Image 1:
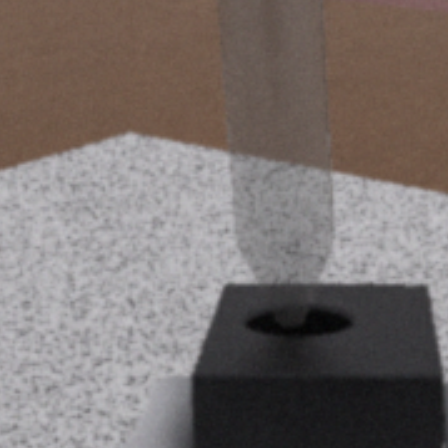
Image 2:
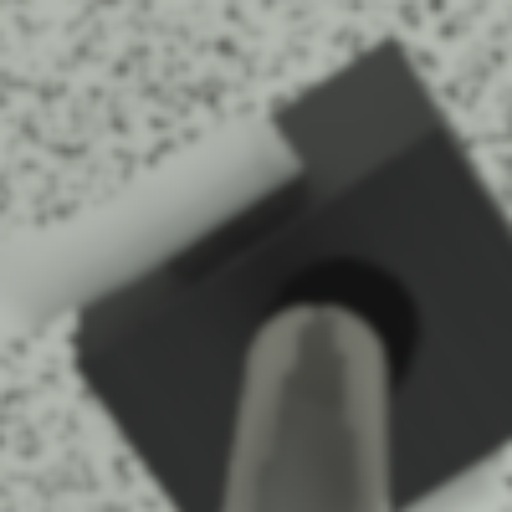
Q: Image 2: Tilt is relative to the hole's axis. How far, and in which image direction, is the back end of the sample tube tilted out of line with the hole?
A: 4° to the left

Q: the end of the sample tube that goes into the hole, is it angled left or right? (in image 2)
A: right

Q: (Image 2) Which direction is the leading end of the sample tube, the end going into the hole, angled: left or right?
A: right

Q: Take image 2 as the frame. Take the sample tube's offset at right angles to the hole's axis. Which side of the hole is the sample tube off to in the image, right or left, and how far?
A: Left, 2.1 mm
